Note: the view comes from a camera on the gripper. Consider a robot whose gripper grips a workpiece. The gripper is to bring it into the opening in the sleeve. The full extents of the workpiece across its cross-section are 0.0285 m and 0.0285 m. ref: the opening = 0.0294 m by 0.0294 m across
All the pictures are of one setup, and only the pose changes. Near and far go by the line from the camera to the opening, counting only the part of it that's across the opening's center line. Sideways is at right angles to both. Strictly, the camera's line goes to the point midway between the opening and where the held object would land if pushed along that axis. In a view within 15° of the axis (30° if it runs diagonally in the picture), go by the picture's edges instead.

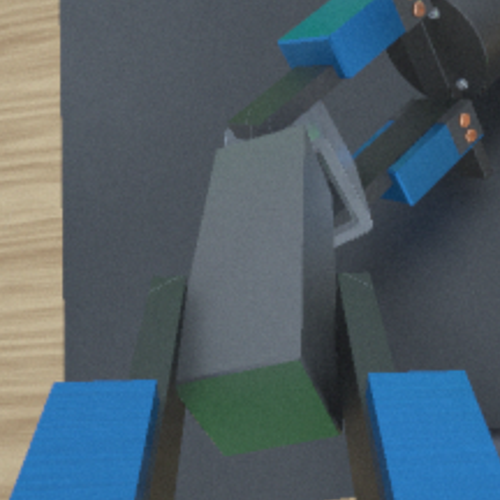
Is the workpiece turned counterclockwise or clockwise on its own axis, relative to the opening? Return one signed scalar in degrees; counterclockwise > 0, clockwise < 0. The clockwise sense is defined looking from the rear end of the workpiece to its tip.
-9
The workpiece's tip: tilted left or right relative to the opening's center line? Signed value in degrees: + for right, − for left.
5
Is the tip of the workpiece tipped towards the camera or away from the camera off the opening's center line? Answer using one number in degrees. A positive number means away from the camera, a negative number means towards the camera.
-8
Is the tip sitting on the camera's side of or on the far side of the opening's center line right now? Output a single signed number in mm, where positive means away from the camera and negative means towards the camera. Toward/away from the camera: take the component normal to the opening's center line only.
-19
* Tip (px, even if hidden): (276, 172)
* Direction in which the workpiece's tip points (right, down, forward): [0.01, -0.63, 0.78]

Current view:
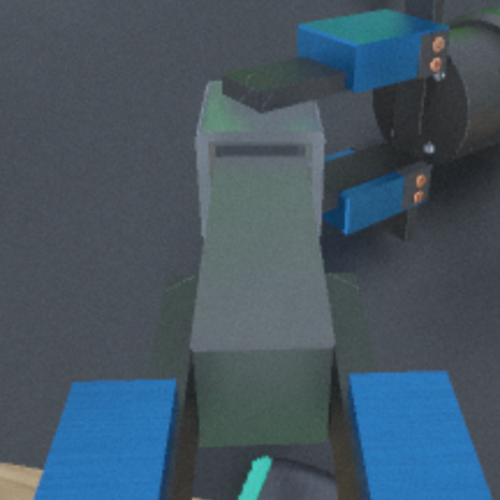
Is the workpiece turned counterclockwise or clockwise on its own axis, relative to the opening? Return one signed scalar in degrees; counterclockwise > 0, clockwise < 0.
0
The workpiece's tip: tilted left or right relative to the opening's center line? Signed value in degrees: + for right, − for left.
0
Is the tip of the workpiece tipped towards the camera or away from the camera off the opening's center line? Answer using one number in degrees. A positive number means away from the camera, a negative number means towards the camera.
0
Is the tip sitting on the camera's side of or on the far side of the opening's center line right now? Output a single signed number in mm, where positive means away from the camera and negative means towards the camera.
0
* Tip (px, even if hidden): (261, 195)
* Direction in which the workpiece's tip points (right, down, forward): [-0.07, -0.51, 0.86]

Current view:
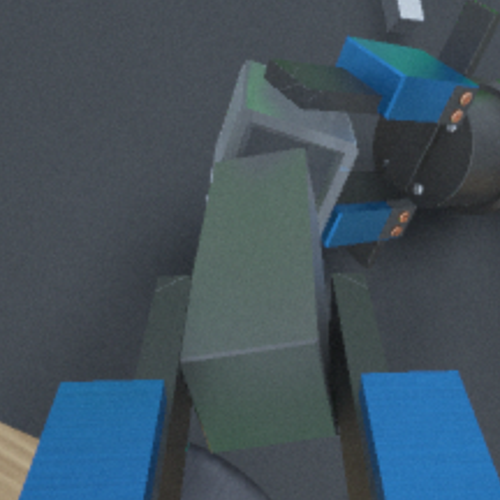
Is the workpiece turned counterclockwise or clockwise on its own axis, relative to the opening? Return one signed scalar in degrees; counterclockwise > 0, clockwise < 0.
30
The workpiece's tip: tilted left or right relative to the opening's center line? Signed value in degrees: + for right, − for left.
1
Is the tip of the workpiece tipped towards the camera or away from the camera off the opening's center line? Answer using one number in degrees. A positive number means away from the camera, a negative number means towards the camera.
-1
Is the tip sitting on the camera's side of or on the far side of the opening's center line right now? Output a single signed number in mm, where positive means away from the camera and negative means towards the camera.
1
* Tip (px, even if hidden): (268, 193)
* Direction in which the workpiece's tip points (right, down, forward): [-0.03, -0.52, 0.85]

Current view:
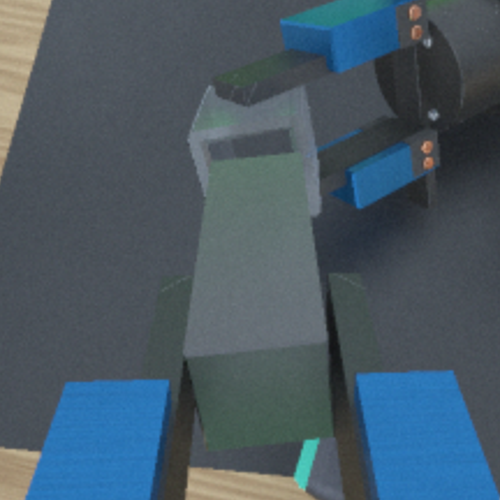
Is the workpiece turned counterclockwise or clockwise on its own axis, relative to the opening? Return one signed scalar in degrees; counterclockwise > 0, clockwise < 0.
-5
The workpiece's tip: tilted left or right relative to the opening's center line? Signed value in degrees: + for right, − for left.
-3
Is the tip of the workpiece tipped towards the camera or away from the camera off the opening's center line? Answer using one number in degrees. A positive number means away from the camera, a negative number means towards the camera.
0
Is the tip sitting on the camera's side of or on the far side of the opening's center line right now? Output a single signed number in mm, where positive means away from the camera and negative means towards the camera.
-4
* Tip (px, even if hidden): (261, 195)
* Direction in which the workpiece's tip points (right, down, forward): [-0.07, -0.51, 0.86]

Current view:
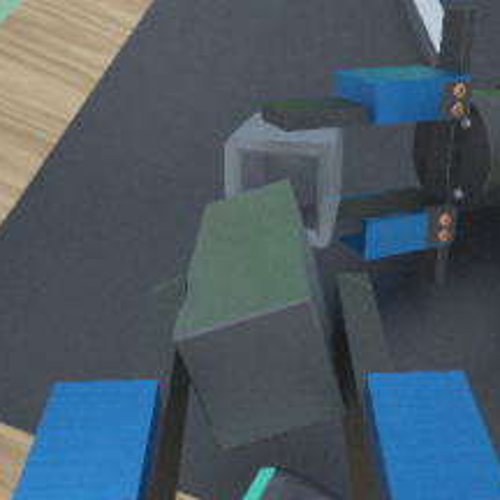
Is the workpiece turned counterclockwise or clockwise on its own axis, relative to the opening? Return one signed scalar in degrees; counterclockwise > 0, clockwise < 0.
19
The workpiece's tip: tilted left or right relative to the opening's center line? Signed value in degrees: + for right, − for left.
-10
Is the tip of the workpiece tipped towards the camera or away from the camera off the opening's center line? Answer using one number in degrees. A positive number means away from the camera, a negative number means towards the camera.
7
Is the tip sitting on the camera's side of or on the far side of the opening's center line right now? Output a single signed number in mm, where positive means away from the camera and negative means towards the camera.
2
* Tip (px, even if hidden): (260, 229)
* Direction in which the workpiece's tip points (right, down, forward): [-0.07, -0.33, 0.94]
